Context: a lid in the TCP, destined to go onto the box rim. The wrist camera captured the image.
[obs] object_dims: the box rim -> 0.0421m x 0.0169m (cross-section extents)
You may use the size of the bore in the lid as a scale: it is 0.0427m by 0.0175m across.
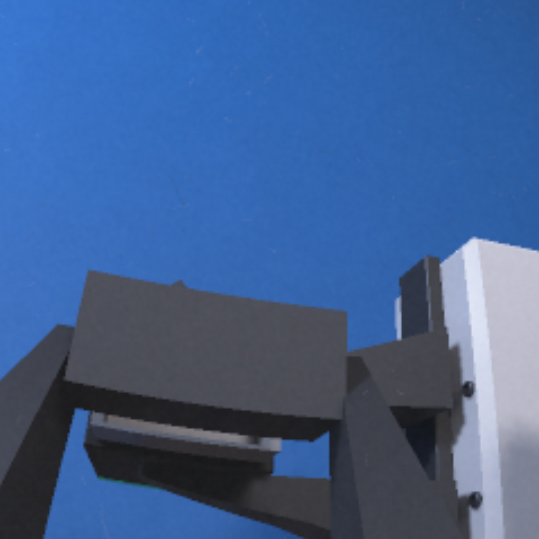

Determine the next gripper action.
It's lined up and straight, so guide it straight on.

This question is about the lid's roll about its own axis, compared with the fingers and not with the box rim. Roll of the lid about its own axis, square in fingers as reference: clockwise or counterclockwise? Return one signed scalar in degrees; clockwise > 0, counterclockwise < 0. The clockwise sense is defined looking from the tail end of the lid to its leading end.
0
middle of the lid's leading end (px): (199, 380)
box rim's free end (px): (190, 404)
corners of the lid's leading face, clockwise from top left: (93, 313), (315, 348), (312, 442), (74, 408)
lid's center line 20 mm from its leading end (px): (212, 349)
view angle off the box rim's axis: 14°
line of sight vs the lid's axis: 16°

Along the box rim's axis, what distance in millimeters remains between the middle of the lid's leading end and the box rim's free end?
Hard to tell from nearly end-on: roughly 18 to 33 mm. A look from the side would help.
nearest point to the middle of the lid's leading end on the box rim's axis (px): (200, 379)
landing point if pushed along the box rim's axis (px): (189, 405)
